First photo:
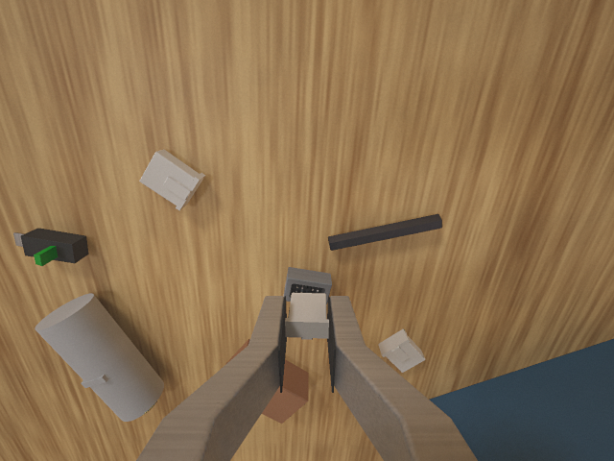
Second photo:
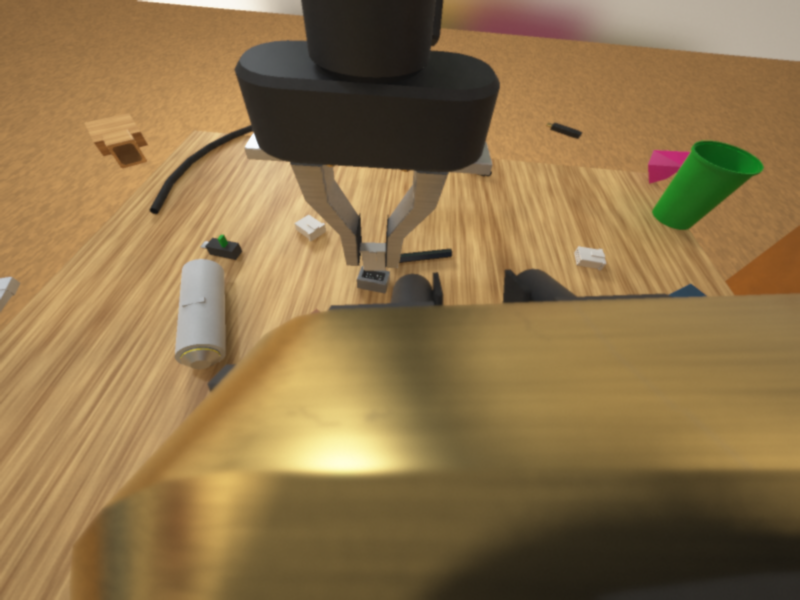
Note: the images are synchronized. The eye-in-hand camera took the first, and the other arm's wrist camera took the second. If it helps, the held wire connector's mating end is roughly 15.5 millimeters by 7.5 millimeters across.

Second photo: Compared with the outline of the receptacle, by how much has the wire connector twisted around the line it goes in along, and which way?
Anticlockwise, 10°.
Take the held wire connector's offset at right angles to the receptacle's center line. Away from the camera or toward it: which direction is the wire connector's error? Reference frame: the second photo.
Away from the camera.
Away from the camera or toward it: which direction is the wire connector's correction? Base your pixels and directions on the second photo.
Toward the camera.
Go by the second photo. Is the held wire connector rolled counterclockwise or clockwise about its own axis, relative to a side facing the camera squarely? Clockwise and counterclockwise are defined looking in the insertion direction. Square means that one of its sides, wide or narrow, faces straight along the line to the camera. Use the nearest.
Clockwise
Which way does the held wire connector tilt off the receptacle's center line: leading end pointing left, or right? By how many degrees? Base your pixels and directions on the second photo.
3° right
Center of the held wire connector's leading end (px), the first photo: x=308, y=299
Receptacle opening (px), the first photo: x=307, y=293
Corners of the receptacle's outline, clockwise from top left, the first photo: x=291, y=283, x=325, y=288, x=322, y=302, x=288, y=297
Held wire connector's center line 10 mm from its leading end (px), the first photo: x=307, y=314
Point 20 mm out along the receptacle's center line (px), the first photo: x=307, y=322
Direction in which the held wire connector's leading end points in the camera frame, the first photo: [0.04, -0.40, 0.92]
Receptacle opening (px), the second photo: x=373, y=275
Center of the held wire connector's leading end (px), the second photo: x=374, y=266
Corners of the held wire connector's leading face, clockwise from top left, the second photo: x=364, y=262, x=386, y=263, x=385, y=271, x=363, y=270
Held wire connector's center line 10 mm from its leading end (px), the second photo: x=373, y=256
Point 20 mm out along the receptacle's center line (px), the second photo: x=373, y=255
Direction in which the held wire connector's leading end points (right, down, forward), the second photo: [-0.01, 0.60, 0.80]
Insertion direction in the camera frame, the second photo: [-0.05, 0.60, 0.80]
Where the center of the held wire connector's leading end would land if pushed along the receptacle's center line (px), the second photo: x=374, y=273
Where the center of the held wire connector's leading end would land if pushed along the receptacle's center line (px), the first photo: x=308, y=290
